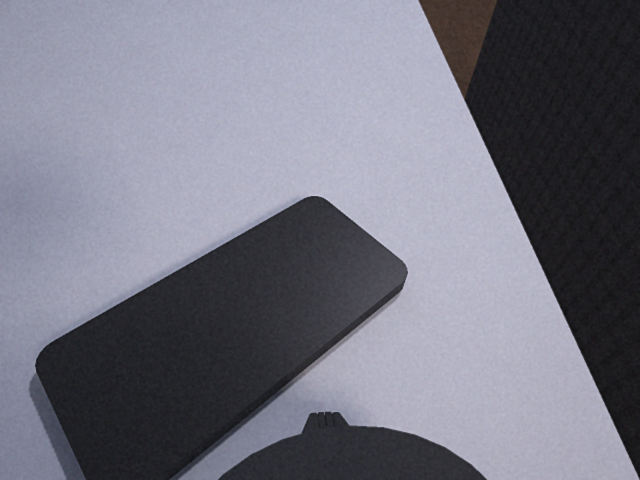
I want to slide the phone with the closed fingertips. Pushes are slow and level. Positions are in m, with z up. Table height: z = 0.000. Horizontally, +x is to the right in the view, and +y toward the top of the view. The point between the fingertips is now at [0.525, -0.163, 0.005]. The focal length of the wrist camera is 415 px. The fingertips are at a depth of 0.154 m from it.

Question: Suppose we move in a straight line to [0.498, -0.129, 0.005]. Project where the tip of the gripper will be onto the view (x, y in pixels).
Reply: [258, 340]

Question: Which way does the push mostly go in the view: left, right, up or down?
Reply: up

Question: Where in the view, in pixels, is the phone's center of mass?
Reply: [241, 314]

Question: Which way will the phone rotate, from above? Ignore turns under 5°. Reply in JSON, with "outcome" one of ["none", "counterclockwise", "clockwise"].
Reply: {"outcome": "none"}
